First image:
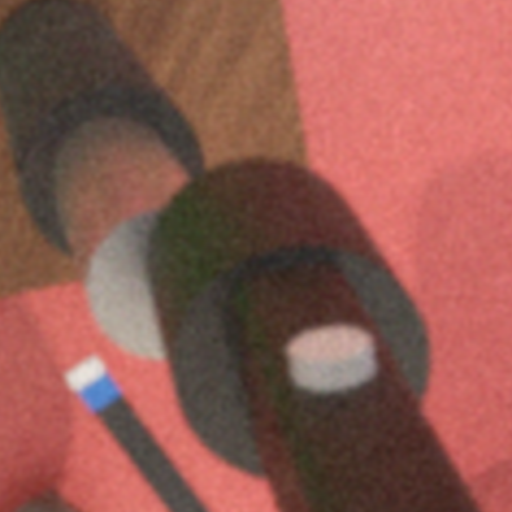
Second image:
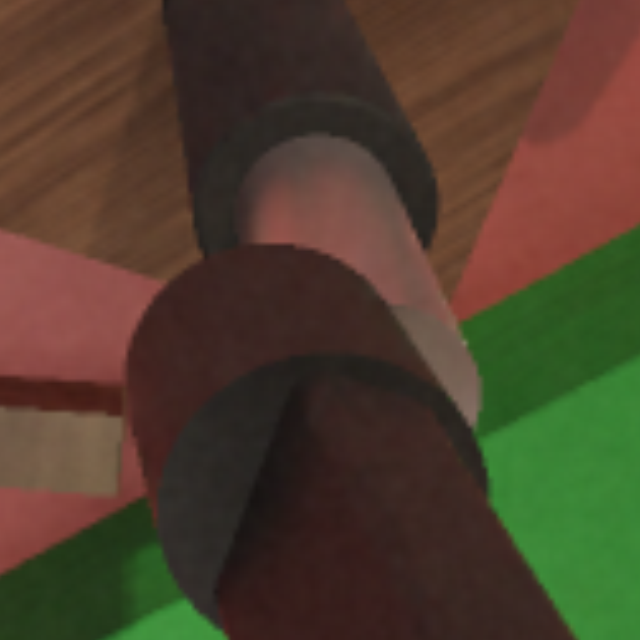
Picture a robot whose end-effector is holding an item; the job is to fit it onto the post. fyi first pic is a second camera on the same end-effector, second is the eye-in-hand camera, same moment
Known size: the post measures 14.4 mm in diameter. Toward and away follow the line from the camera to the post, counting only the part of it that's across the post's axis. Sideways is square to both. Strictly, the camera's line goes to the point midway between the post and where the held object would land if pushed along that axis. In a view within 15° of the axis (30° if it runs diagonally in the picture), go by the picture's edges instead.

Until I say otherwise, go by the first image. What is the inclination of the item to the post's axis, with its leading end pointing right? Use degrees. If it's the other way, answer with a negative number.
4
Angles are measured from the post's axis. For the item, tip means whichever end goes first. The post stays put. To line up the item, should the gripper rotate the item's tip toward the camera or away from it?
Rotate the tip 2° away from the camera.
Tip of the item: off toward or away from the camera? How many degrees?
Toward, 2°
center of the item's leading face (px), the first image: [254, 261]
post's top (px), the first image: [166, 284]
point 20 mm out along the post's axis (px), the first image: [200, 354]
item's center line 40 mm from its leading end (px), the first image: [340, 456]
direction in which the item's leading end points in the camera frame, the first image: [0.04, -0.28, 0.96]
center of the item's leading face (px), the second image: [264, 376]
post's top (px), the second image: [376, 398]
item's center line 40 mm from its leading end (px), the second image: [372, 621]
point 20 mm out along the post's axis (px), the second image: [415, 517]
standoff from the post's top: 1 mm
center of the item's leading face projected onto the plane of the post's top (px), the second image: [263, 372]
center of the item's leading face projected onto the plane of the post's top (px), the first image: [252, 259]
